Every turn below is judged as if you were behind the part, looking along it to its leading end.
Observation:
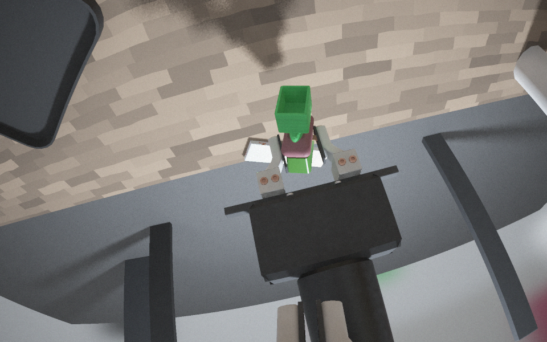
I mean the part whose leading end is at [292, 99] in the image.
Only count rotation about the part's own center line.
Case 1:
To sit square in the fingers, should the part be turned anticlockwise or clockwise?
clockwise
